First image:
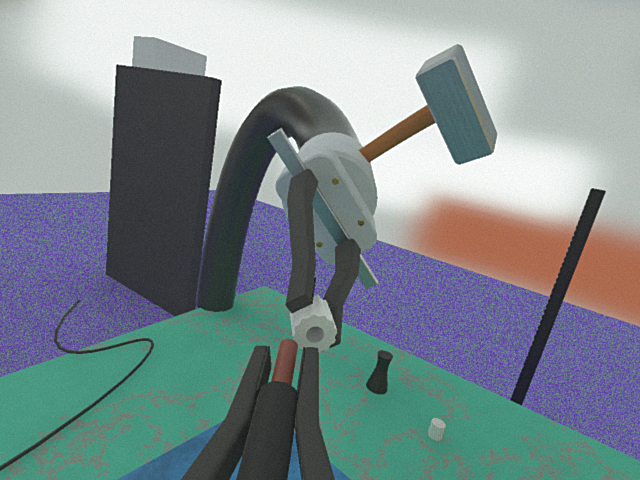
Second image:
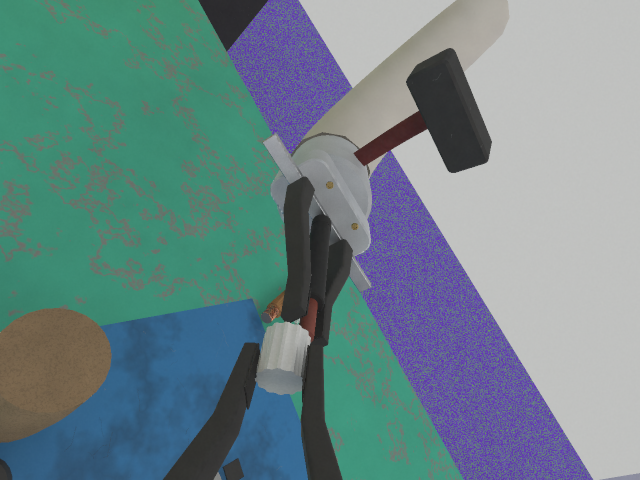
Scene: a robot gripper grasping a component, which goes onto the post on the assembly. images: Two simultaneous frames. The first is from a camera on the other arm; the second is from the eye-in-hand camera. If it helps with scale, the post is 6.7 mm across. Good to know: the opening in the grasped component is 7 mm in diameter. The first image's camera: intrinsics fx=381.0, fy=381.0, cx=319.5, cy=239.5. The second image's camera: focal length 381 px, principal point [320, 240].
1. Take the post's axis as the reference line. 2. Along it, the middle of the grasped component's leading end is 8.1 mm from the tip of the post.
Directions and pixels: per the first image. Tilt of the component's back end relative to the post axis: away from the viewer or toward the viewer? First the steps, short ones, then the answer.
Leading end at [315, 334]
10 mm back along its center line: [312, 321]
If it were straight, that would be at [317, 318]
The difference has a component of 3.6 px away from the viewer
At about 2.01 px/mm, that's 3.6 / 2.01 = 1.8 mm
Its back end leans asin(1.8 / 10) = 10° that way, so its leading end points toward the viewer
Answer: Away
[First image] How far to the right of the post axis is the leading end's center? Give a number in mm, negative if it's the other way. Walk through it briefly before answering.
Leading end at [315, 334], post at [288, 345]
Gap along the axis ≈ 8.1 mm
Pushed straight on, it lands at [313, 349]
Its miss has a component of 24.9 px to the right
Scale that way ≈ 2.78 px/mm
Offset = 24.9 / 2.78 = 9.0 mm
Answer: +9.0
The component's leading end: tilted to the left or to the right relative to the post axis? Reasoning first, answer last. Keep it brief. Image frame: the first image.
Leading end at [315, 334]
10 mm back along its center line: [312, 321]
If it were straight, that would be at [317, 318]
The difference has a component of 4.3 px to the left
At about 2.48 px/mm, that's 4.3 / 2.48 = 1.7 mm
Its back end leans asin(1.7 / 10) = 10° that way, so its leading end points to the right
Answer: Right
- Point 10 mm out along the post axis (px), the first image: [292, 328]
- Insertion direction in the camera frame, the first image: [-0.06, 0.43, -0.90]
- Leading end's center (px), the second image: [287, 336]
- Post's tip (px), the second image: [305, 337]
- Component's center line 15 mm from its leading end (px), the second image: [281, 373]
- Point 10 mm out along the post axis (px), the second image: [302, 355]
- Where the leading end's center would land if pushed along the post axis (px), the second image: [290, 322]
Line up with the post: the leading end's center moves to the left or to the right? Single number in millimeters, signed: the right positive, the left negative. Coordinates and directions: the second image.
+6.7
